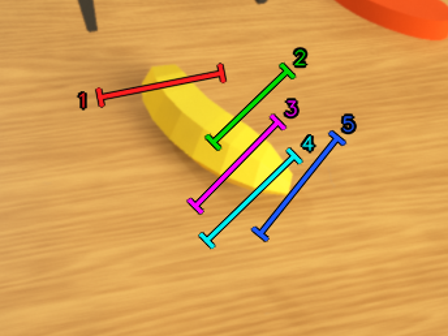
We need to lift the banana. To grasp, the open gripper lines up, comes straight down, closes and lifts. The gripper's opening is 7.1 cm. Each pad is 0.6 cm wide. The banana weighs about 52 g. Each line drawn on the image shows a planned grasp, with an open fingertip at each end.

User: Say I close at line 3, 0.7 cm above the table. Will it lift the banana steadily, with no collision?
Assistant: Yes.
